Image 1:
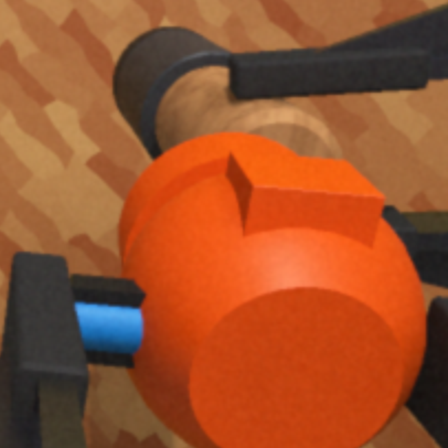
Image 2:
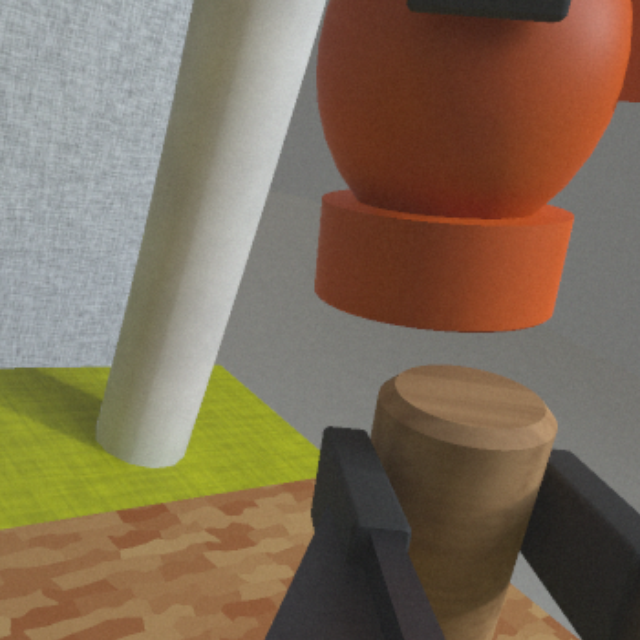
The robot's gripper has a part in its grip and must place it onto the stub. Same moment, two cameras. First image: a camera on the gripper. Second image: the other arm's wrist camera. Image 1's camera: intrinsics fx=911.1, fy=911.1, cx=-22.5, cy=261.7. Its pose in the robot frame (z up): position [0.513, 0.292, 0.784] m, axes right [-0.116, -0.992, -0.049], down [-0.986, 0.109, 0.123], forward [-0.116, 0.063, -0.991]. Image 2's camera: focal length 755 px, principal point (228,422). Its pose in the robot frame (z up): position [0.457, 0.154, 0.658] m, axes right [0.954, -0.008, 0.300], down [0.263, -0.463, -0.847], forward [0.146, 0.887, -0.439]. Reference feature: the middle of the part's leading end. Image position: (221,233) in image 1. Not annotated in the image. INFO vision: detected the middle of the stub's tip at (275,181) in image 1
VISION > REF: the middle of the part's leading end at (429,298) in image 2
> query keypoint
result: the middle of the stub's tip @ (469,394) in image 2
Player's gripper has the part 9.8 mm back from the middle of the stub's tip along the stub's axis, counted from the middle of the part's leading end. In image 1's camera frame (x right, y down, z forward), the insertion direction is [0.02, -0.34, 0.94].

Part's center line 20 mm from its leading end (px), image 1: (246,282)
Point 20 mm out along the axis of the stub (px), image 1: (313,216)
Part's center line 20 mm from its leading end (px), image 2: (451,154)
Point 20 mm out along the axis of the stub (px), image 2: (503,252)
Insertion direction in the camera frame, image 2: [-0.07, 0.88, 0.46]
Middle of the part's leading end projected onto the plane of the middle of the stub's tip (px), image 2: (416,359)
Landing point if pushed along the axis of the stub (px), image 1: (209,215)
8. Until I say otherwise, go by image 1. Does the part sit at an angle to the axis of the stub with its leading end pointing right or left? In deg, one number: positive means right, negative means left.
3
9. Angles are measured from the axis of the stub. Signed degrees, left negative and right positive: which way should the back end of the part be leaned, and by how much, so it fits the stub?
+3°
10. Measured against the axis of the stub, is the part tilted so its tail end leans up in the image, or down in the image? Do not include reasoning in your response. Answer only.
Down
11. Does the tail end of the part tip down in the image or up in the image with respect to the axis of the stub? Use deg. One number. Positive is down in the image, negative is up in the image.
2
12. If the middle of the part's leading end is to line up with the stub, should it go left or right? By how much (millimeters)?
10.8 mm right
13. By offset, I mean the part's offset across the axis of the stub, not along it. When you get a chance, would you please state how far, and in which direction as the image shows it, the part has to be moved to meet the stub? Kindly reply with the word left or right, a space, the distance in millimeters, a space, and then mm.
right 10.8 mm
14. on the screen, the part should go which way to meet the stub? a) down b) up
b
